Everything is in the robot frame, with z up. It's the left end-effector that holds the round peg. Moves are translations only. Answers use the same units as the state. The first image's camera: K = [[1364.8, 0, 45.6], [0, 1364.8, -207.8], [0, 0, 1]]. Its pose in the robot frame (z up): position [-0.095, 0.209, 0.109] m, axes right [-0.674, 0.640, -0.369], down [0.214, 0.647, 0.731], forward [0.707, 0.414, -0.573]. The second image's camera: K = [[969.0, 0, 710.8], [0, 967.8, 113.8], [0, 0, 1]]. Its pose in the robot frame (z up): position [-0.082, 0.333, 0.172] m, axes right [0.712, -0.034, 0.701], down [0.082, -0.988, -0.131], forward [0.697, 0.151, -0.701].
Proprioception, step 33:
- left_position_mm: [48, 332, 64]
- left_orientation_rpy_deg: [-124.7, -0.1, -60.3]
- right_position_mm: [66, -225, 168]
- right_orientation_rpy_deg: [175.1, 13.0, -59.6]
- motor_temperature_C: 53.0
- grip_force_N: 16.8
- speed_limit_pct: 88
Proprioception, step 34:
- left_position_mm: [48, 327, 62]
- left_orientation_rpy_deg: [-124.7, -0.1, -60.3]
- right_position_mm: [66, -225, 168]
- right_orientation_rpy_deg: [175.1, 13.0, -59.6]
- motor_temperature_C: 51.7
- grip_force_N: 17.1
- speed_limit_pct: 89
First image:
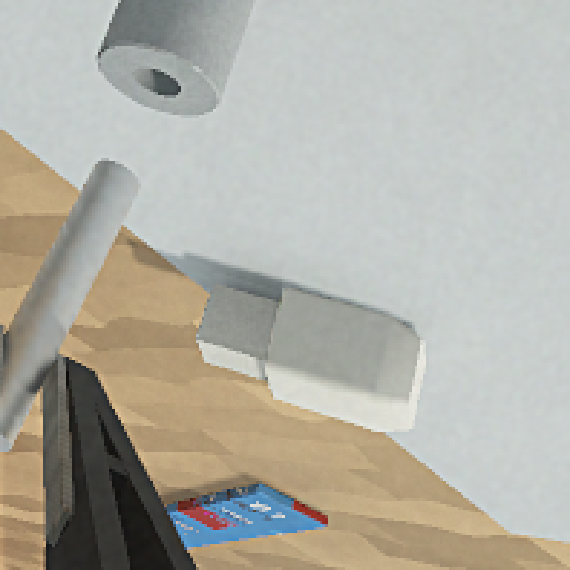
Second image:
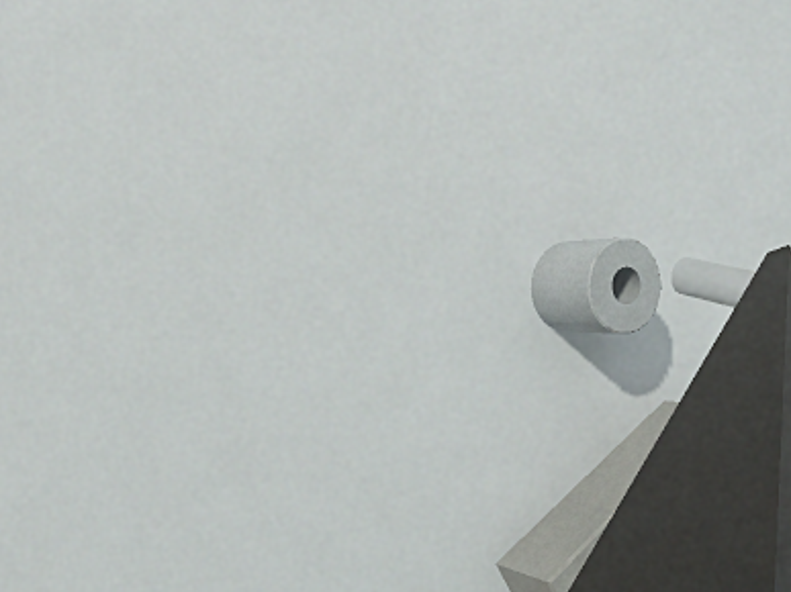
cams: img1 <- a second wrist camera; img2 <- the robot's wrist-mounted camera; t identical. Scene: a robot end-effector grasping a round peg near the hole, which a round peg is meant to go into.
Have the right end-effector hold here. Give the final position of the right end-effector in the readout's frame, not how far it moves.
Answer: [66, -225, 168]
